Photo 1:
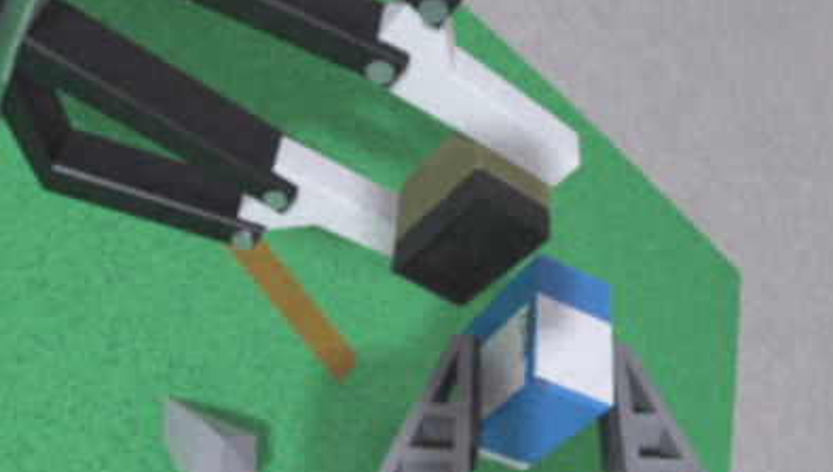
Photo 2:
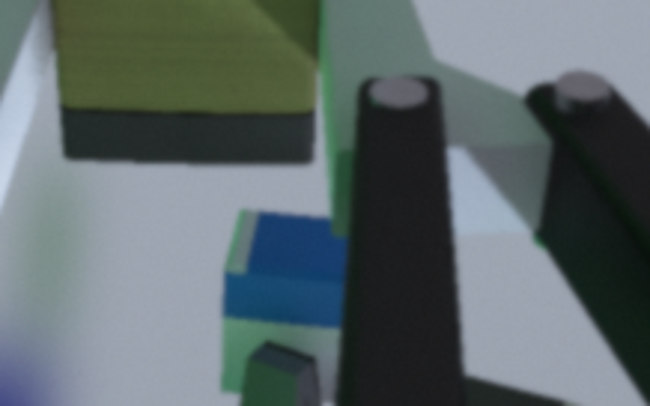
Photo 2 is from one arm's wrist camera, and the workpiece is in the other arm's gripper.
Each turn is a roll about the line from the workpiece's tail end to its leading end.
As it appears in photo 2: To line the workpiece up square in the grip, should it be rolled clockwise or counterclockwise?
clockwise

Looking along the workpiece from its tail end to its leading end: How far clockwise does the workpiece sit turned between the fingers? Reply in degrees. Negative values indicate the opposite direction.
27

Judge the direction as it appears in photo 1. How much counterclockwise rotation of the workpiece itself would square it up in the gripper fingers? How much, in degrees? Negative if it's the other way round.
27

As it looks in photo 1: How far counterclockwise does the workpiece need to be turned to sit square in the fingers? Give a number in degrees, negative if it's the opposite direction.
27
